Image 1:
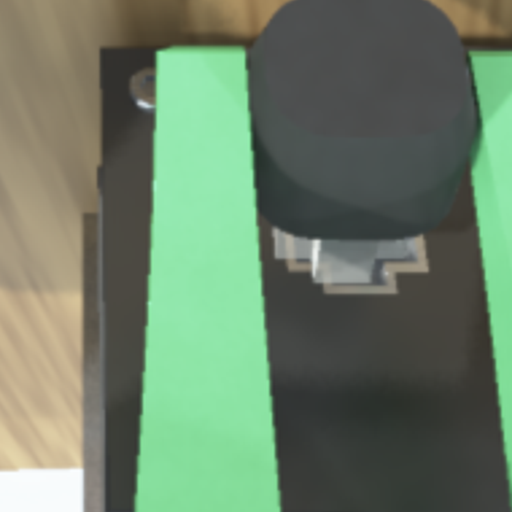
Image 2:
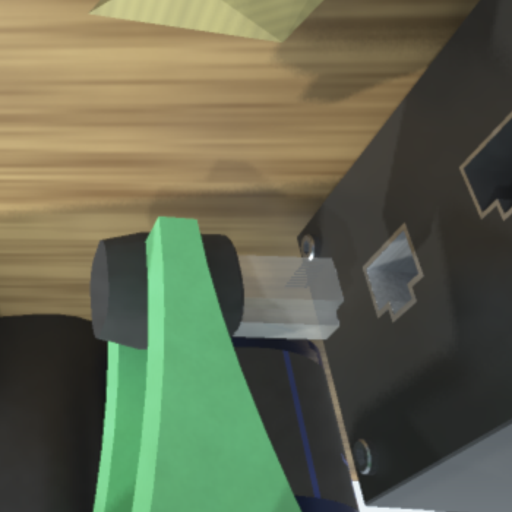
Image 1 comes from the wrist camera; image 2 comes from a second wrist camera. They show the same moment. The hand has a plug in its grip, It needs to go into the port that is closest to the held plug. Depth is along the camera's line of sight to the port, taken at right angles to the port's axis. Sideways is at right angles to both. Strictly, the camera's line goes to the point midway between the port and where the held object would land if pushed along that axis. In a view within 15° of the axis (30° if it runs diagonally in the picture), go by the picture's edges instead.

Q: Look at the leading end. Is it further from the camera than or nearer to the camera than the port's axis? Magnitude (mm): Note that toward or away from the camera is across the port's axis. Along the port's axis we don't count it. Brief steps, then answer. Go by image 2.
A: Image 2: leading end at x=324, y=297, port at x=391, y=271
Image 1: leading end at x=335, y=224, port at x=352, y=228
Let g be the gap along the axis, d the offset away from image 2's camera, and s the offset downward in image 2
s ≈ 4.5 mm
In image 2 it looks 8.8 mm out along the axis: 0.87 g + 0.5 d - 0.01 s = 8.8
In image 1 it looks -1.6 mm across the axis (right is positive): -0.99 d - 0.1 s = -1.6
Solving: g = 9.5 mm, d = 1.2 mm
Answer: further, 1.2 mm
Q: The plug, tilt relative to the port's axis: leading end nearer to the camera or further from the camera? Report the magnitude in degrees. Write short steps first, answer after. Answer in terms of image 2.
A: Leading end at x=324, y=297
30 mm back along its center line: x=122, y=289
If it were straight, that would be at x=124, y=282
The difference has a component of 1.9 px further from the camera
At about 1.68 px/mm, that's 1.9 / 1.68 = 1.1 mm
Its back end leans asin(1.1 / 30) = 2° that way, so its leading end points nearer to the camera
Answer: nearer, 2 deg
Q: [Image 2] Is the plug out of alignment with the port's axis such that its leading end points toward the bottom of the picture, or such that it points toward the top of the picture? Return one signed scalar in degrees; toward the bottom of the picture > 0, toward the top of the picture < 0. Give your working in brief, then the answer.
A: Leading end at x=324, y=297
30 mm back along its center line: x=122, y=289
If it were straight, that would be at x=124, y=282
The difference has a component of 8.0 px toward the bottom of the picture
At about 6.97 px/mm, that's 8.0 / 6.97 = 1.1 mm
Its back end leans asin(1.1 / 30) = 2° that way, so its leading end points toward the top of the picture
Answer: -2
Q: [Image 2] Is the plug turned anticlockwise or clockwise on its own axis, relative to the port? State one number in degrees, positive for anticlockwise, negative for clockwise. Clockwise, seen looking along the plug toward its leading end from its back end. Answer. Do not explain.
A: -1
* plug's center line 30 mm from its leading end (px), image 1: x=360, y=82
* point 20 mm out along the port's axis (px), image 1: x=380, y=142
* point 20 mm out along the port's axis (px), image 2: x=259, y=261
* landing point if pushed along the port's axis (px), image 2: x=388, y=301
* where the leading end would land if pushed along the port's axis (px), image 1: x=324, y=262
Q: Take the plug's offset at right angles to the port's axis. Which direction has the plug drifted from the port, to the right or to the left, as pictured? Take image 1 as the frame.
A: It has drifted to the left.
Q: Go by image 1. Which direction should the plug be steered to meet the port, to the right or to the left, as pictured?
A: It should be steered to the right.
